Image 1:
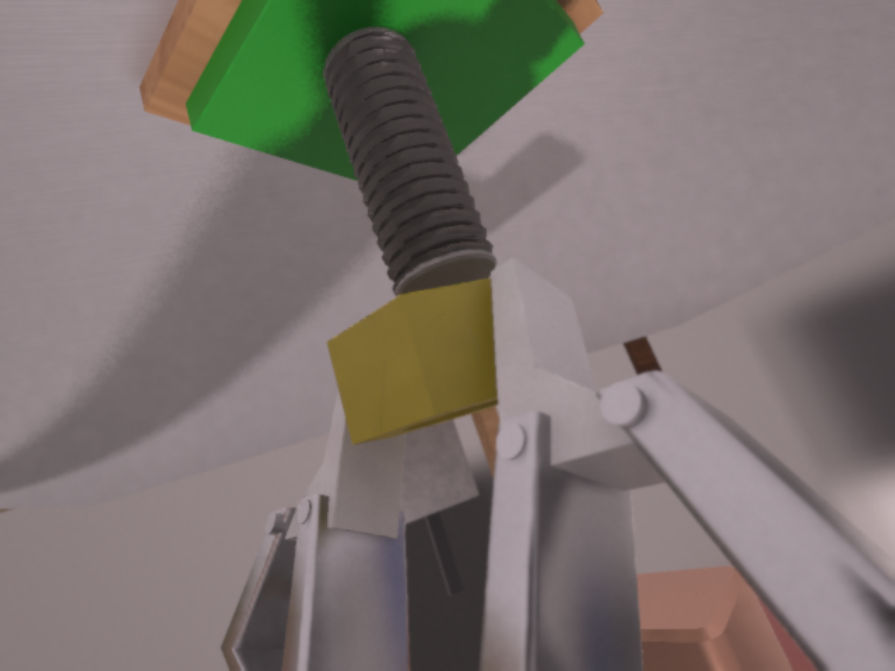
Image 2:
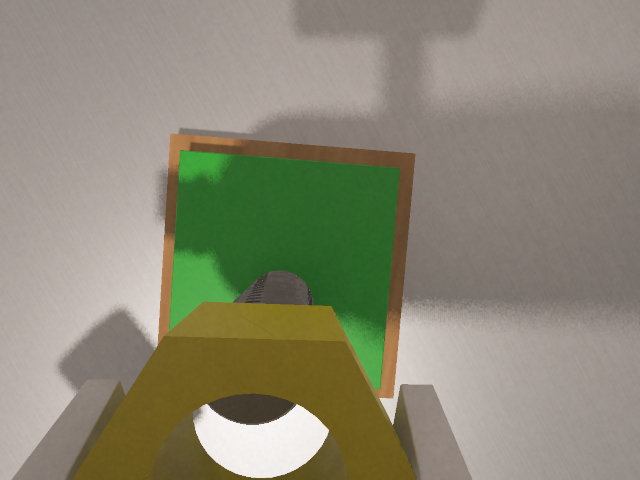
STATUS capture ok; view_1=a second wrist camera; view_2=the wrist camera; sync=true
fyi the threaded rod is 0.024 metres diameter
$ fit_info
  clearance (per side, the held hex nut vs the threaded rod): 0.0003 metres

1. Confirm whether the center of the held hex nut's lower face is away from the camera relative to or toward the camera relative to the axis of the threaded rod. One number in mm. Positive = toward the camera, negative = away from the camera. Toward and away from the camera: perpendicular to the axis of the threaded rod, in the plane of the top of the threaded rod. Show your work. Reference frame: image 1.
Image 1: leading end at [432, 319], threaded rod at [447, 283]
Image 2: leading end at [263, 410], threaded rod at [251, 369]
Let g be the gap along the axis, d the offset away from image 1's camera, and s the offset to the right in image 1
s ≈ -5.6 mm
In image 1 it looks 5.9 mm out along the axis: 0.94 g + 0.34 d + 0.01 s = 5.9
In image 2 it looks 5.6 mm out along the axis: 0.39 g - 0.88 d - 0.27 s = 5.6
Solving: g = 6.9 mm, d = -1.6 mm
So: +1.6
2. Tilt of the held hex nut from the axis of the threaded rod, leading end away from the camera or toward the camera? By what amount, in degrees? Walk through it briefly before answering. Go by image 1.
If it were straight, the held hex nut would be seen about 74° from end-on
It's seen about 75° from end-on
Its rear end leans 75 - 74 = 1° away from the camera, so its leading end points toward the camera
So: Toward, 1 degree
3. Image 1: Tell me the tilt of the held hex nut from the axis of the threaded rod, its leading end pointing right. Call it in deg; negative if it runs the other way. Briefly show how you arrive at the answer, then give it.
Leading end at [432, 319]
20 mm back along its center line: [460, 411]
If it were straight, that would be at [464, 409]
The difference has a component of 3.9 px left
At about 4.99 px/mm, that's 3.9 / 4.99 = 0.8 mm
Its rear end leans asin(0.8 / 20) = 2° that way, so its leading end points right
So: +2
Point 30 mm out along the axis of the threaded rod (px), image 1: [496, 415]
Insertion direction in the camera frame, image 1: [-0.32, -0.92, 0.24]
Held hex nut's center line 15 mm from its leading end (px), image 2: [254, 463]
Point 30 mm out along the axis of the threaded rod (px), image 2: [209, 465]
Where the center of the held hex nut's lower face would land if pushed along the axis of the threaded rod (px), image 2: [268, 393]
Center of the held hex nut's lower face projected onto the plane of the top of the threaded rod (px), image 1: [422, 289]
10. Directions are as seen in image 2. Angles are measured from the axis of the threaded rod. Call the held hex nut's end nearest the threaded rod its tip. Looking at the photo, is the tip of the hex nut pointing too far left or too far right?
It's pointing too far left.
